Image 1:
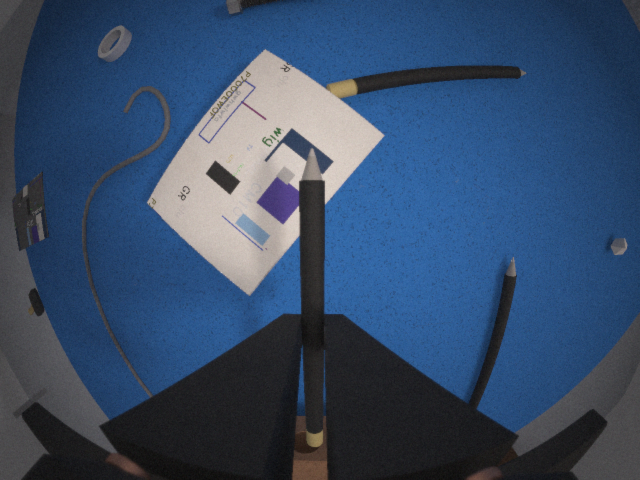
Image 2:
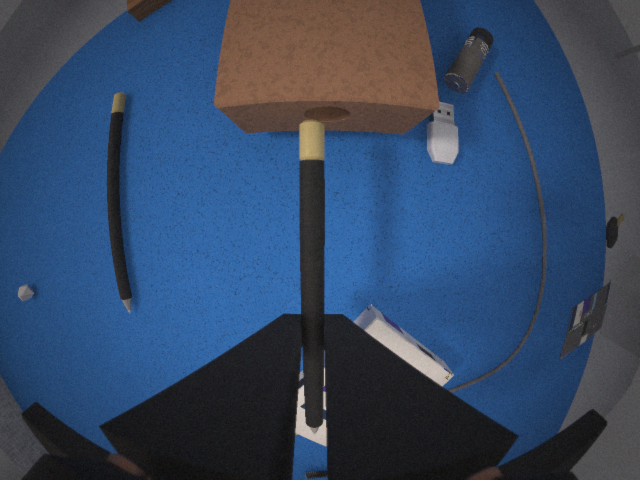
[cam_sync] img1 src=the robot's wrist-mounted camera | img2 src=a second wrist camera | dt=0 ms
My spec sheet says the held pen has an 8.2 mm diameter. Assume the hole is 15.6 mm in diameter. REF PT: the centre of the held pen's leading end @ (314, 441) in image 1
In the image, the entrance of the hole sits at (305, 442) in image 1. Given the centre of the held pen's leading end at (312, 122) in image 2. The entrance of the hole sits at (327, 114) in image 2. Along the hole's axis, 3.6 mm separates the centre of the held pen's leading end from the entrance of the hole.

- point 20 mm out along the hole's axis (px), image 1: (303, 420)
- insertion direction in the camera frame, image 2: [0.00, -0.99, -0.15]
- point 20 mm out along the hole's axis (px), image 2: (327, 171)
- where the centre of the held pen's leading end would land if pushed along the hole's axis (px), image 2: (312, 112)
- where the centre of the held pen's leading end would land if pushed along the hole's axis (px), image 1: (314, 445)
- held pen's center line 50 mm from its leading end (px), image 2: (312, 272)
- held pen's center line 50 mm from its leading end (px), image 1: (313, 374)
